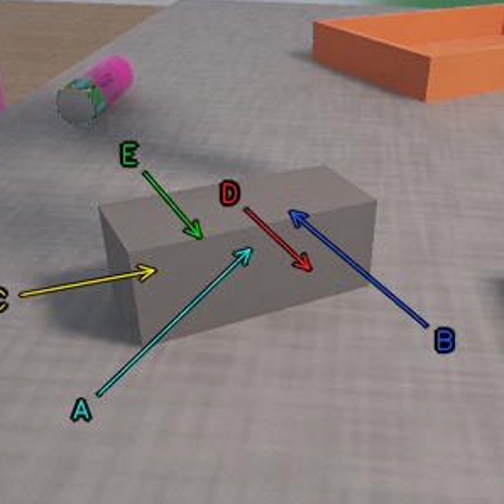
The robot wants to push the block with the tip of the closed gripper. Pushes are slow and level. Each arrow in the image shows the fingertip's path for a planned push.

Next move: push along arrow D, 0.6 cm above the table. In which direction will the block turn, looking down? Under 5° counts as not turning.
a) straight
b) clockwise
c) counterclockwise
b
